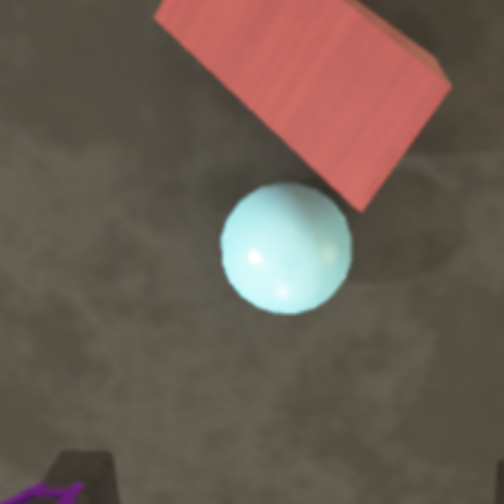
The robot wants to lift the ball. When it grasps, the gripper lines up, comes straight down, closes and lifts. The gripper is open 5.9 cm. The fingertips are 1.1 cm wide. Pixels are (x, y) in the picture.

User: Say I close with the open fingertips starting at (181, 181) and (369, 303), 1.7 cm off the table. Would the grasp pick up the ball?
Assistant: Yes.
